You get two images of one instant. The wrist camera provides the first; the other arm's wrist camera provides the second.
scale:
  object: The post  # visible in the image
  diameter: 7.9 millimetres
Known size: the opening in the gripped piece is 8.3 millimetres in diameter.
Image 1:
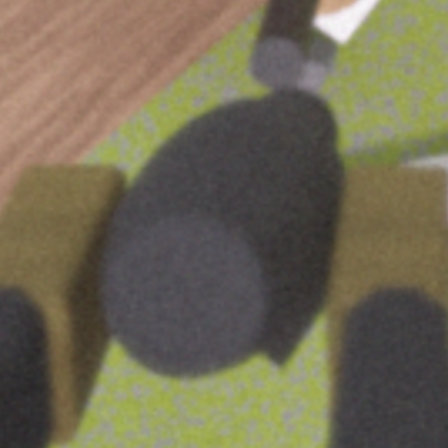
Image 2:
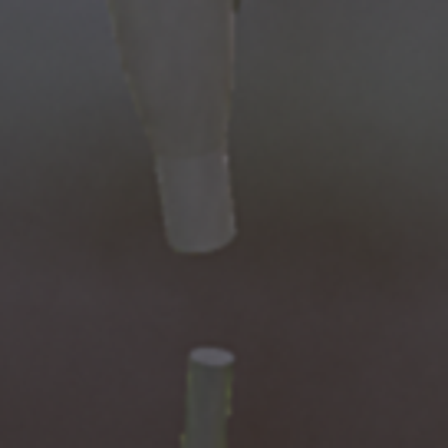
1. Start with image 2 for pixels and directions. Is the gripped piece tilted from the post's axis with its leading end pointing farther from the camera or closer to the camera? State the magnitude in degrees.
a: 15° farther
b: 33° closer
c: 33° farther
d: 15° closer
a
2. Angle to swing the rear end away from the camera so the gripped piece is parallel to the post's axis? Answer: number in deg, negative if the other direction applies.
15
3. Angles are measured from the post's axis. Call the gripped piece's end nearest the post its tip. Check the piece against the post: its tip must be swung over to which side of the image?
Left
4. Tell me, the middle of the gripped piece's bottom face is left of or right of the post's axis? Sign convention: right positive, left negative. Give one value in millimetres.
-3.7
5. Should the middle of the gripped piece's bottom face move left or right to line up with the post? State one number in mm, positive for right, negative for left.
3.7
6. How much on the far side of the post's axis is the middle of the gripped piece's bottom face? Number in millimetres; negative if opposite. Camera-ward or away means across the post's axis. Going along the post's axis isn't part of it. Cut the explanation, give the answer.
2.0
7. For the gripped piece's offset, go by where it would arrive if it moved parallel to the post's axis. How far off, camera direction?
2.0 mm too far from the camera.
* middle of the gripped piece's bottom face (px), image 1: (291, 134)
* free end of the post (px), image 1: (277, 64)
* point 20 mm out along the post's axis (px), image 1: (259, 130)
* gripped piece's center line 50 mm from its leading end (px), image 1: (239, 214)
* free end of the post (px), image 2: (211, 356)
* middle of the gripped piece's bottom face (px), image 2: (201, 236)
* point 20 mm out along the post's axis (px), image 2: (221, 250)
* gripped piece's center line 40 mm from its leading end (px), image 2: (172, 18)
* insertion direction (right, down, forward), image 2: [-0.07, 0.96, 0.27]
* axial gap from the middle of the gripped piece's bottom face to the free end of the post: 21.7 mm
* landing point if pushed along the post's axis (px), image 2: (191, 350)
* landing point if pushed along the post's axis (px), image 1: (307, 62)
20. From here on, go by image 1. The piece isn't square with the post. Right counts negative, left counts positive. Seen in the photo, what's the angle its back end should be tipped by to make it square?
-4°
